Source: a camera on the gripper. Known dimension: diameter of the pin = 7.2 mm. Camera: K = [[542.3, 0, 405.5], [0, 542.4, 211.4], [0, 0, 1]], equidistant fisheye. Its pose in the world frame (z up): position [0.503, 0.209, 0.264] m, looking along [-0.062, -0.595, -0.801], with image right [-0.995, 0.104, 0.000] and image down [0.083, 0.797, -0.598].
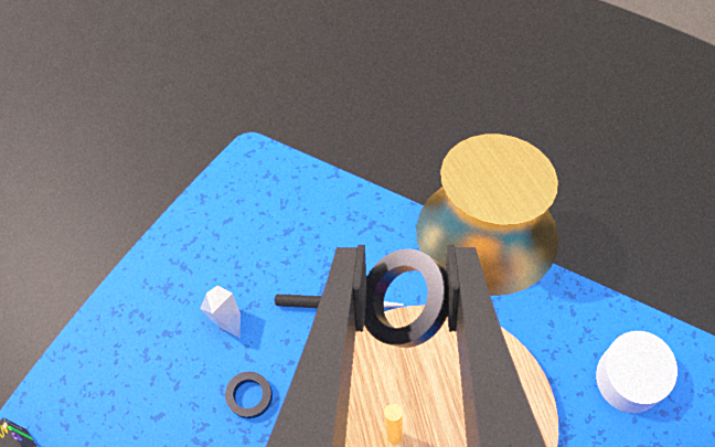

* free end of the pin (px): (393, 412)
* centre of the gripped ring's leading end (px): (409, 300)
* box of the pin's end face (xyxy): [384, 403, 402, 420]
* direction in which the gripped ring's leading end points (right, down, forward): [0.53, 0.36, 0.77]
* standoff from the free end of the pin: 90.9 mm
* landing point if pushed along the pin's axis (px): (408, 403)

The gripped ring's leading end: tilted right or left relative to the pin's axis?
right

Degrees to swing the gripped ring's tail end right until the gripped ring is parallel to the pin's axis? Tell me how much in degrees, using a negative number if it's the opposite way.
32

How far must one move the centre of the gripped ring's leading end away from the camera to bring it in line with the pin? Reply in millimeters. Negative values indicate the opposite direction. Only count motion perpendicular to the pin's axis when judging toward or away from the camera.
-3.6

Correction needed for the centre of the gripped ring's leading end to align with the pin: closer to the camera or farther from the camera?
closer

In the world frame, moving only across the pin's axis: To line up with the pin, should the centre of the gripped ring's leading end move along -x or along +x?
+x

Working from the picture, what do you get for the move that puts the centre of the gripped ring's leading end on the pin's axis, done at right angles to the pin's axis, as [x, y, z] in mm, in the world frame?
[6.3, 3.2, 0.0]

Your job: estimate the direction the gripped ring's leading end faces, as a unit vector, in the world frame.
[-0.54, -0.12, -0.83]

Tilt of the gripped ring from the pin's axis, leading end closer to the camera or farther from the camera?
farther

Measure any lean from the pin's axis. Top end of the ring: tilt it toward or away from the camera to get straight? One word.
away

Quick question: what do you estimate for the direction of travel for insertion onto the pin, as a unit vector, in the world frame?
[0.00, 0.00, -1.00]
